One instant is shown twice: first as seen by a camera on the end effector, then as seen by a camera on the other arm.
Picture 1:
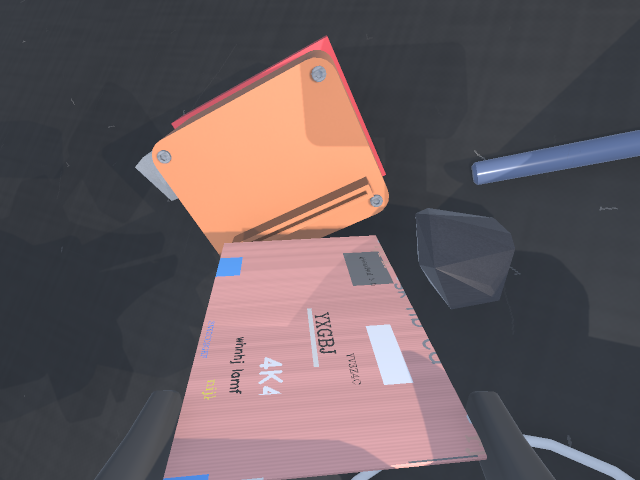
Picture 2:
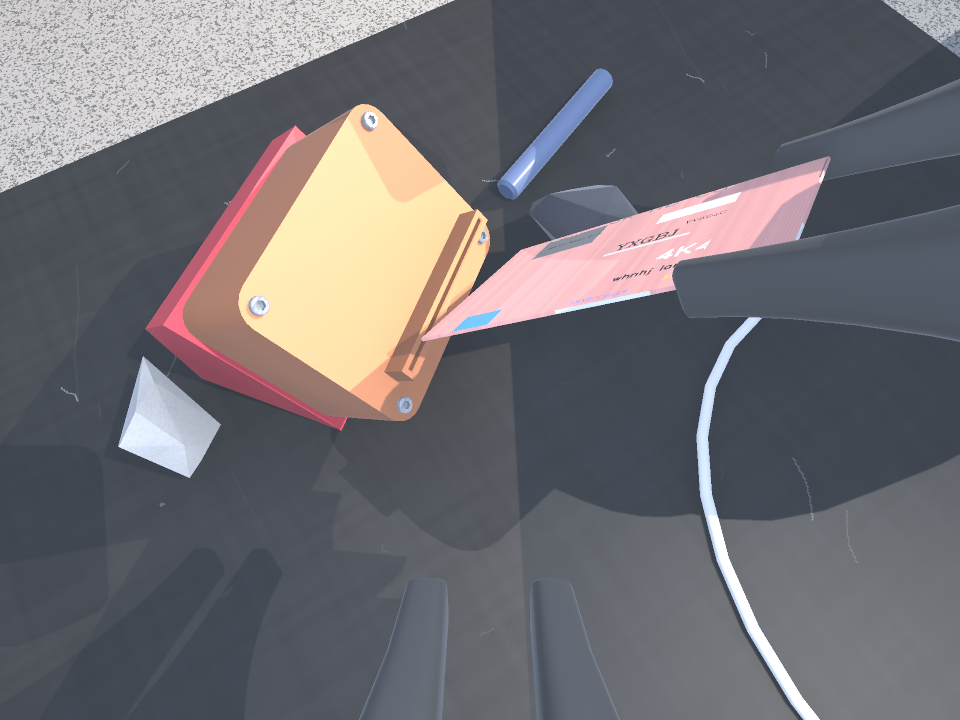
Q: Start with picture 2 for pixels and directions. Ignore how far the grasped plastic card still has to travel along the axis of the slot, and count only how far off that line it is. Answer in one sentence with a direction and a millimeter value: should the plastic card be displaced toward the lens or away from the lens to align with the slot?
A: It should be displaced 1.6 mm toward the lens.
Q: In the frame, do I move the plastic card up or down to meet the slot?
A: up
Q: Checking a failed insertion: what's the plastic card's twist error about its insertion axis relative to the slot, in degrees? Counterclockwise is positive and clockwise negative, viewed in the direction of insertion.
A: -25.8°
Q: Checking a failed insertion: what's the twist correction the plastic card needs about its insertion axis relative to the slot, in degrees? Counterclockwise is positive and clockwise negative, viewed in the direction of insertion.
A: 25.8°
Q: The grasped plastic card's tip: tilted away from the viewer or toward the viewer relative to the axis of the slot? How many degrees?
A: toward, 4.4 deg
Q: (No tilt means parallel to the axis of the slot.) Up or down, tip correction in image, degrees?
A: Up 4.4°
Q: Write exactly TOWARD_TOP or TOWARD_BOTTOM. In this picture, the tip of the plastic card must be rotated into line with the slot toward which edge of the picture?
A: TOWARD_TOP
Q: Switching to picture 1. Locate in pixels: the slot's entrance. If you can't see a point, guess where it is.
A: (299, 222)
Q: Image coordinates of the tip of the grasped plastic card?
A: (301, 240)
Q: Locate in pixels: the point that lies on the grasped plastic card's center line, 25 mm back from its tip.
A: (305, 277)
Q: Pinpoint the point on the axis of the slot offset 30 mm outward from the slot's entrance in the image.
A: (295, 265)
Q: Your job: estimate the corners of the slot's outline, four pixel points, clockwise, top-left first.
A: (239, 247), (362, 192), (364, 195), (241, 250)
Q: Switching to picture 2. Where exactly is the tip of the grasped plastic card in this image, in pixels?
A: (476, 290)
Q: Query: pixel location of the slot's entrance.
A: (447, 290)
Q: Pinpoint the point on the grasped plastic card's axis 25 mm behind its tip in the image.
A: (548, 271)
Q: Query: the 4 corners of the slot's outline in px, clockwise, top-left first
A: (477, 220), (480, 223), (414, 368), (410, 365)
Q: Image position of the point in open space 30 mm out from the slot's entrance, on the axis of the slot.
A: (524, 277)
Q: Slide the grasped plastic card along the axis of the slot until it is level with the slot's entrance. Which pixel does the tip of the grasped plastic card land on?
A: (452, 294)
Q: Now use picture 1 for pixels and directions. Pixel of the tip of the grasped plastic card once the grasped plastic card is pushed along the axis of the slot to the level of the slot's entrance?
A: (302, 227)
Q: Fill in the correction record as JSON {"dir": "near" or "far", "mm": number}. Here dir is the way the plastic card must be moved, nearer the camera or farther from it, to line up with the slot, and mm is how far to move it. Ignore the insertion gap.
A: {"dir": "near", "mm": 1.8}
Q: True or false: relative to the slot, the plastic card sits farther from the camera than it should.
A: True
